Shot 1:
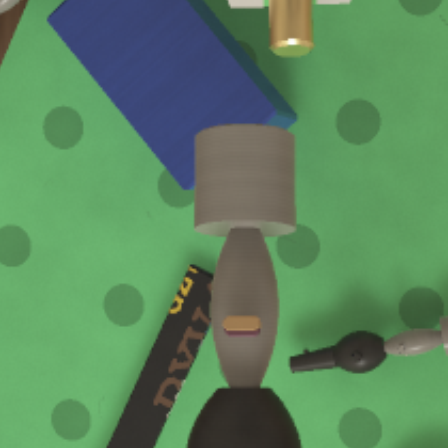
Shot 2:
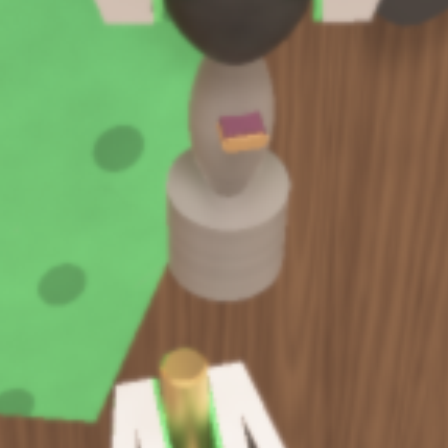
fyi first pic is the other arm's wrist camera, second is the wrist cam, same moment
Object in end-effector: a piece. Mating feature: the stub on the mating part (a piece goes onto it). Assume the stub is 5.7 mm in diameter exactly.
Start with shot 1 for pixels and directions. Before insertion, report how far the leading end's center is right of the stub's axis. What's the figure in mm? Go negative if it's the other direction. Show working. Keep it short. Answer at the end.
Leading end at (245, 136), stub at (292, 51)
Gap along the axis ≈ 9.0 mm
Pushed straight on, it lands at (243, 72)
Its miss has a component of 49.6 px left
Scale that way ≈ 7.52 px/mm
Offset = 49.6 / 7.52 = 6.6 mm
So: -6.6
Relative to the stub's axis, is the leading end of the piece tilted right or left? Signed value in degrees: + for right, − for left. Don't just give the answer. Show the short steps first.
Leading end at (245, 136)
30 mm back along its center line: (244, 358)
If it were straight, that would be at (253, 358)
The difference has a component of 8.4 px left
At about 7.63 px/mm, that's 8.4 / 7.63 = 1.1 mm
Its rear end leans asin(1.1 / 30) = 2° that way, so its leading end points right
So: 2
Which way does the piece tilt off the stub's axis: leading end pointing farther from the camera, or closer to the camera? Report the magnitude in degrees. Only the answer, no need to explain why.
0°
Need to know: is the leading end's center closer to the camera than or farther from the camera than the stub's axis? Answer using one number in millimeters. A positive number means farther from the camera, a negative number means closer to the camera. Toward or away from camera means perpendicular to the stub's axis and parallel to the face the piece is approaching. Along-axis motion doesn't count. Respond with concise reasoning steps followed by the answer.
Shot 1: leading end at (245, 136), stub at (292, 51)
Shot 2: leading end at (224, 256), stub at (184, 364)
Let g be the gap along the axis, d the offset away from shot 1's camera, and s the offset to the right in shot 1
s ≈ -6.6 mm
In shot 1 it looks 11.1 mm out along the axis: 0.95 g + 0.33 d + 0.01 s = 11.1
In shot 2 it looks 12.4 mm out along the axis: 0.58 g + 0.81 d - 0.11 s = 12.4
Solving: g = 9.0 mm, d = 8.0 mm
So: 8.0
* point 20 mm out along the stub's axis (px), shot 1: (298, 203)
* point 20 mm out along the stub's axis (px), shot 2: (178, 258)
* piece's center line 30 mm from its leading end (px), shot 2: (232, 68)
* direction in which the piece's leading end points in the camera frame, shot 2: [-0.01, 0.56, 0.83]
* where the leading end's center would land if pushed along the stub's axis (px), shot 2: (225, 303)
